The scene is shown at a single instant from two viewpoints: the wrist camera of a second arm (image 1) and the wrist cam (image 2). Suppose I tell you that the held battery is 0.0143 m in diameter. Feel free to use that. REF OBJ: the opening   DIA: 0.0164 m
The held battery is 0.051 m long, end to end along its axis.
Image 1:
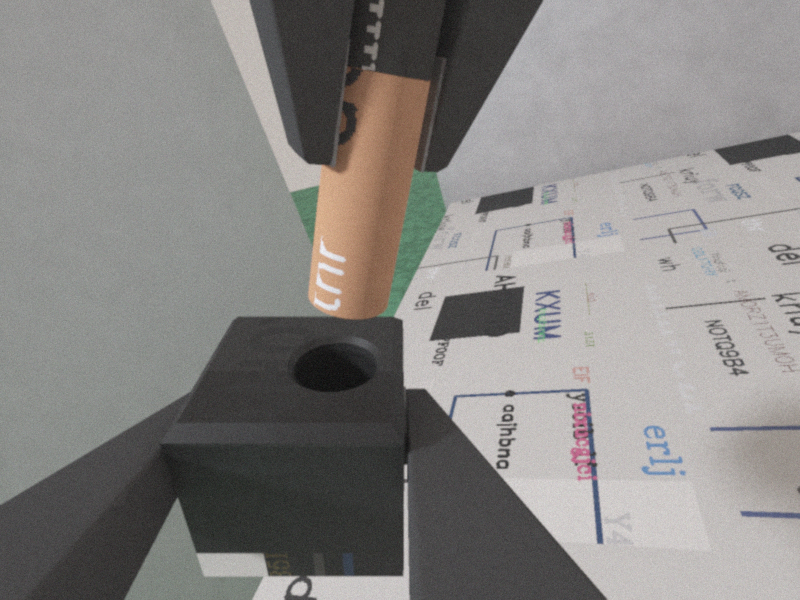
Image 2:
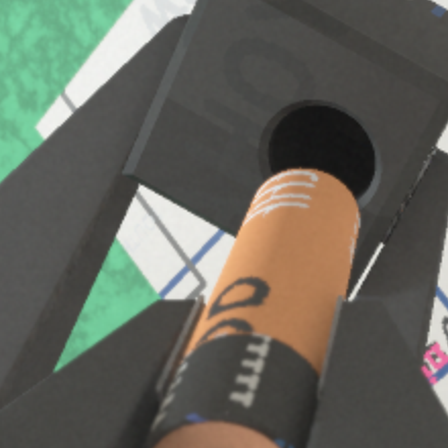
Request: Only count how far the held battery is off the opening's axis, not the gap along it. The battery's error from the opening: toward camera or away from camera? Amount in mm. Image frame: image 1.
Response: Toward camera, 2 mm.
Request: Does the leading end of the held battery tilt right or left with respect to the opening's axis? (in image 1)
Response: left
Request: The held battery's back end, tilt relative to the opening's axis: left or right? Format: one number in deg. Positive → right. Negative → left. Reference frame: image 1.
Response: 10.2
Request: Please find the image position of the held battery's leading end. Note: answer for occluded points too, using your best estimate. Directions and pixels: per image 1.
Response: (348, 300)
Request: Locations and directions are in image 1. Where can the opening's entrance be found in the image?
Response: (335, 361)
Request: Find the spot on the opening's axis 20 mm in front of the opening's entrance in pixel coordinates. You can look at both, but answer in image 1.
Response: (328, 269)
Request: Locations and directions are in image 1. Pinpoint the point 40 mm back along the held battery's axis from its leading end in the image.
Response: (384, 54)
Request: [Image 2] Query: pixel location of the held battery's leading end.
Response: (305, 216)
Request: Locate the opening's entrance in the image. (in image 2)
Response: (319, 161)
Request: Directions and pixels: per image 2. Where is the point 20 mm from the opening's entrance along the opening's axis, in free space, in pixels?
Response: (272, 213)
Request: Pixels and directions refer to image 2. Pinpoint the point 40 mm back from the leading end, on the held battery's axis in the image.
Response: (244, 409)
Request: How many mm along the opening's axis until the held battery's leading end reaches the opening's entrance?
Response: 14 mm
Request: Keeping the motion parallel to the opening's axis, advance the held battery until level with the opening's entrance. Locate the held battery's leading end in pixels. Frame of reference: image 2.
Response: (336, 179)
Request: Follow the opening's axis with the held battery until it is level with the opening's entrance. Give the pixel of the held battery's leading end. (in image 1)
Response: (352, 364)
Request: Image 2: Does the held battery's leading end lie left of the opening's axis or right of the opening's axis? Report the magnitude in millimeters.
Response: right, 2 mm
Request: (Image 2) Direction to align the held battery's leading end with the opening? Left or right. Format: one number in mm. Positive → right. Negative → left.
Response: -2
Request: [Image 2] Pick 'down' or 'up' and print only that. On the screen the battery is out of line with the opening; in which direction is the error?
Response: down
